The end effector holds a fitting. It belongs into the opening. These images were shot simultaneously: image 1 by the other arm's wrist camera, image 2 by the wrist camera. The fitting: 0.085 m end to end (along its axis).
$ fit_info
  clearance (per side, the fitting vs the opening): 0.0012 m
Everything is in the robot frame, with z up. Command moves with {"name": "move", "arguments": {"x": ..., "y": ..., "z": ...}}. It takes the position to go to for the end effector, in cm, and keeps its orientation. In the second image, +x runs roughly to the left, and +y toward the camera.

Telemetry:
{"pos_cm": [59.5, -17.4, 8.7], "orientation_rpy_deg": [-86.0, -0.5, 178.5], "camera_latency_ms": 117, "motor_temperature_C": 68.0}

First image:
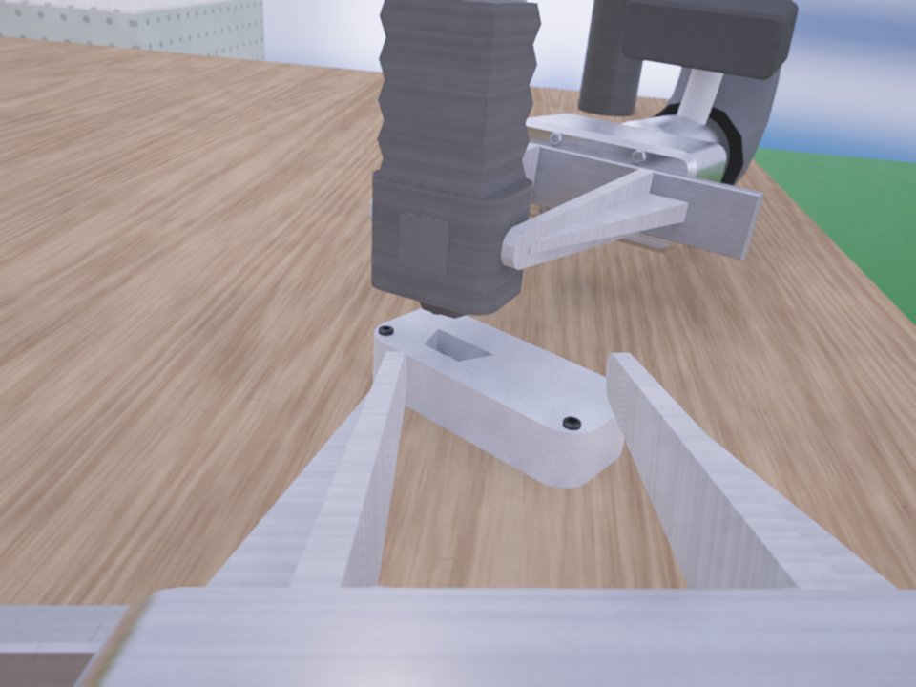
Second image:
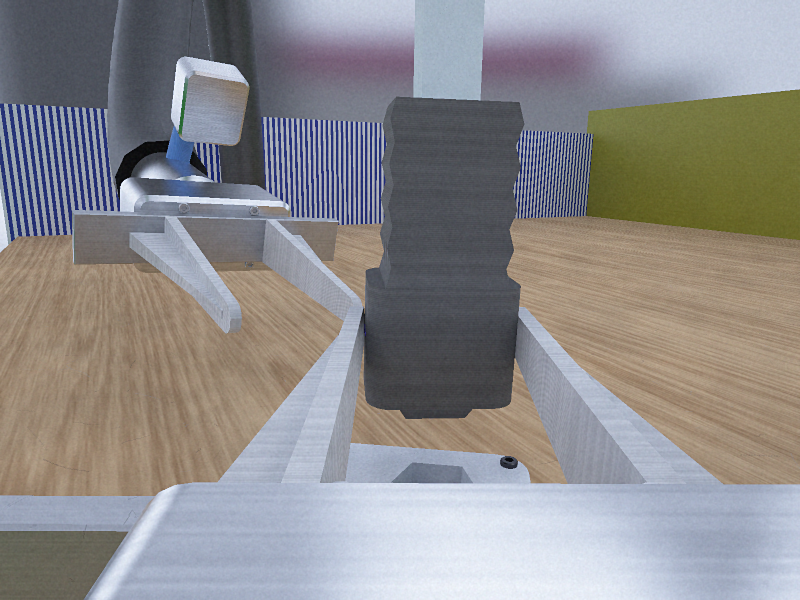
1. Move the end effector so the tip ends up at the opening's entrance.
{"name": "move", "arguments": {"x": 59.5, "y": -16.7, "z": 7.1}}
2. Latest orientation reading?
[-86.0, -0.5, 178.5]
